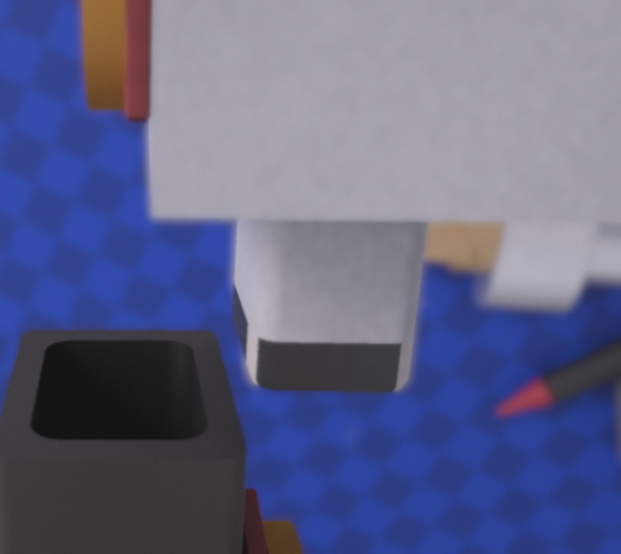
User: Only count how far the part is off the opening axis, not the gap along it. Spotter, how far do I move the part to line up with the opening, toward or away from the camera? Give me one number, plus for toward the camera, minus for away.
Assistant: +6.4 mm
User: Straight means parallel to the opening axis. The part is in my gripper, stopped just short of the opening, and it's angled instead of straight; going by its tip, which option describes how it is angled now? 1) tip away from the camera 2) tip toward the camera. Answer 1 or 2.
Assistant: 2
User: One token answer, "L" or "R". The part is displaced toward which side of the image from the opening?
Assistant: R
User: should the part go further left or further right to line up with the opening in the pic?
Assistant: further left
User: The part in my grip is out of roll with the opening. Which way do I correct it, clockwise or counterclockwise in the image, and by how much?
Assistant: Counterclockwise, by 2°.
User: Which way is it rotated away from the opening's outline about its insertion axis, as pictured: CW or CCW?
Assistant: CW
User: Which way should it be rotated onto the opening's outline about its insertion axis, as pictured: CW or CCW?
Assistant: CCW
